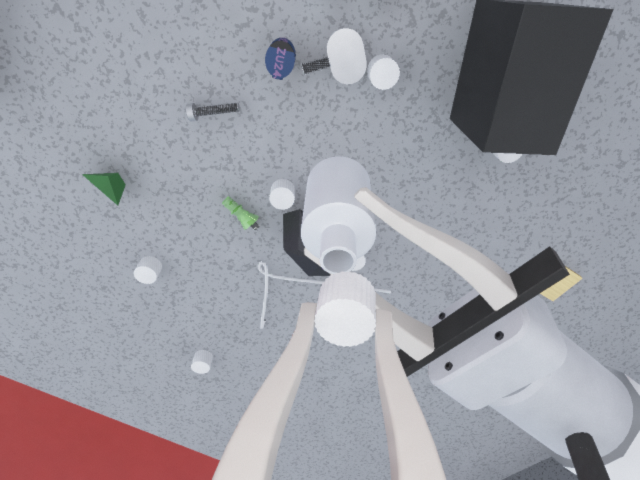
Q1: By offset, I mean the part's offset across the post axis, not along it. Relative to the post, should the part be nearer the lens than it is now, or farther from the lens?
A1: Nearer
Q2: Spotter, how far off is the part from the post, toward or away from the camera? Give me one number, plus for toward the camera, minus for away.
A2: -3.3 mm
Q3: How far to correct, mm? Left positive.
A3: 4.1 mm
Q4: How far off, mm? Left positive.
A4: -4.1 mm
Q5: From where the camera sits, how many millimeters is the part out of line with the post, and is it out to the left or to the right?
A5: 4.1 mm, to the right
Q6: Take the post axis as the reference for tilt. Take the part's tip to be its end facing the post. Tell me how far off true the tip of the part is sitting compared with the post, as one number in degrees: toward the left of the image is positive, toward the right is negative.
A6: -4°
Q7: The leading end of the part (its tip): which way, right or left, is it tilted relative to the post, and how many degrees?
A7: Right, 4°
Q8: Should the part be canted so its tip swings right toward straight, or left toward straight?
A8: Left
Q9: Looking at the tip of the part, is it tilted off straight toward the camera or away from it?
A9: Away
